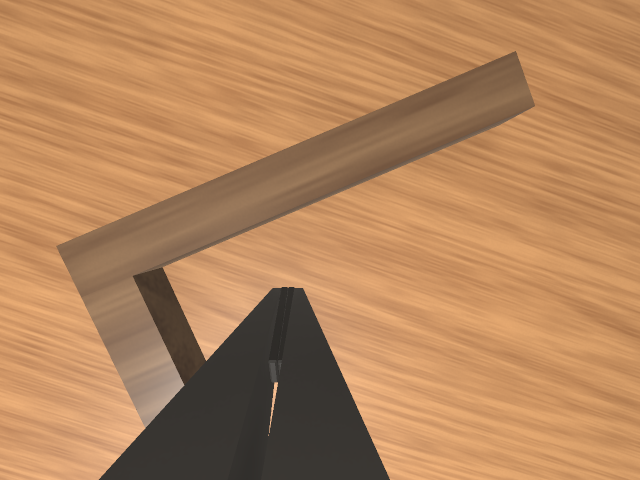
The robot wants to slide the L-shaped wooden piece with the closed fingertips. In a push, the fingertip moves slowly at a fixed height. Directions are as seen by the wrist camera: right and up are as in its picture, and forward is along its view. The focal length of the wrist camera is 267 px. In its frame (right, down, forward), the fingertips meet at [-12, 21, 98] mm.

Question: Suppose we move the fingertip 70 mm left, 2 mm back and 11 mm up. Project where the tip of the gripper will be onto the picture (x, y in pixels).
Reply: [94, 265]

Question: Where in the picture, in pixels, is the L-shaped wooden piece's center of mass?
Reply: [260, 224]

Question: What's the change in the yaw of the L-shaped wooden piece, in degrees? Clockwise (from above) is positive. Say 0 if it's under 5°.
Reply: 10

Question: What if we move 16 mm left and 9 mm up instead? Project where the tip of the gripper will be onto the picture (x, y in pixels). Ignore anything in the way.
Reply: [244, 270]

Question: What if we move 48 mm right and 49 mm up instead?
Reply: [418, 162]
